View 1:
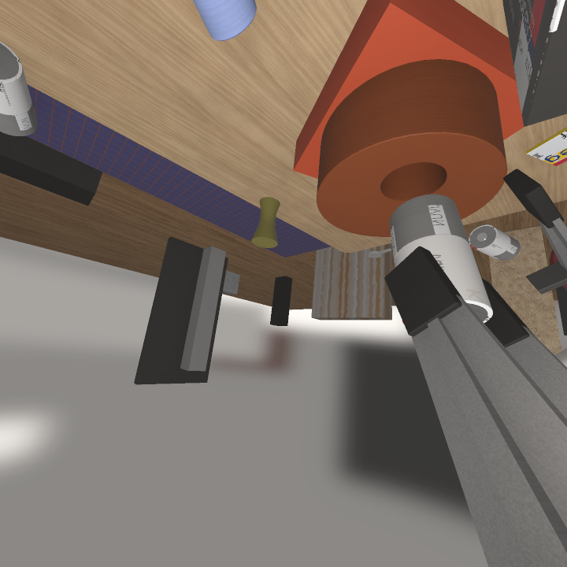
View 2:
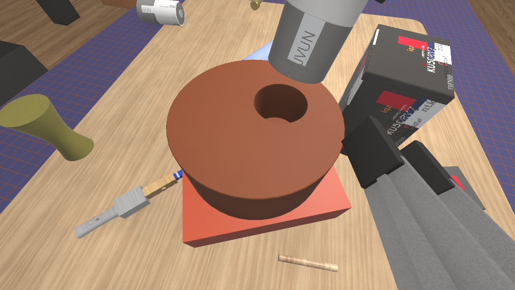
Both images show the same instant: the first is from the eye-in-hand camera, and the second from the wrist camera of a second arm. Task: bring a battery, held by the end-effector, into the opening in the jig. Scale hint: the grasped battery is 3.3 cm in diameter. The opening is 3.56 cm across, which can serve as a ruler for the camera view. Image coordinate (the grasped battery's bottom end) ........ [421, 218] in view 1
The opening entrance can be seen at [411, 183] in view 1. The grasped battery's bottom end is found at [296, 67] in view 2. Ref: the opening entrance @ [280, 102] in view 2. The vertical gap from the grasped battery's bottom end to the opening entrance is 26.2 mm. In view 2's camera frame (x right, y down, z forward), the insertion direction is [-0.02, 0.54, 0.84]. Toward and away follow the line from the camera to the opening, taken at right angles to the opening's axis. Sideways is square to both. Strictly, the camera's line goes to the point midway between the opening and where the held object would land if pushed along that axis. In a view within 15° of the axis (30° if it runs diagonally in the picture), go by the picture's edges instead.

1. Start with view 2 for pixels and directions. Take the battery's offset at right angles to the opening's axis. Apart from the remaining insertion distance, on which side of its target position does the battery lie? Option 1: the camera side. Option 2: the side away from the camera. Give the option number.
2

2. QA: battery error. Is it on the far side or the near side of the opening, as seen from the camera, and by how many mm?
Far side, 2.2 mm

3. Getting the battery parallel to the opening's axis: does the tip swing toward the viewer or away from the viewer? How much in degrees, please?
13° away

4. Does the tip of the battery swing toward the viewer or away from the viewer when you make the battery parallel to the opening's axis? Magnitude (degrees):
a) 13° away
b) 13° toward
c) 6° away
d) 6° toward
a

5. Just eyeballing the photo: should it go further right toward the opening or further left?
It should go further left.

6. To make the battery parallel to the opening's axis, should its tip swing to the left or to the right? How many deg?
11° right

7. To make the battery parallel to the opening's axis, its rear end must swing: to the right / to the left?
left
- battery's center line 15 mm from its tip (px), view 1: [425, 238]
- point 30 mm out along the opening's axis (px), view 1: [413, 228]
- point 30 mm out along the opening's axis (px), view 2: [287, 61]
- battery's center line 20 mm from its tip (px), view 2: [312, 28]
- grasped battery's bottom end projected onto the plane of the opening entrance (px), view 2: [288, 101]
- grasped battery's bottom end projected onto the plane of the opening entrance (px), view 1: [419, 178]
